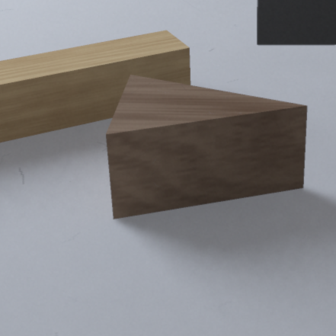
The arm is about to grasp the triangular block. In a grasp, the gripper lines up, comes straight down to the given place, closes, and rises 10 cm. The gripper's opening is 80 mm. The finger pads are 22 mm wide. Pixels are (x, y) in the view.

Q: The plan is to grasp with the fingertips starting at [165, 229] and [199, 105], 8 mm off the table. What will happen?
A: It's held firmly, and lifts cleanly.
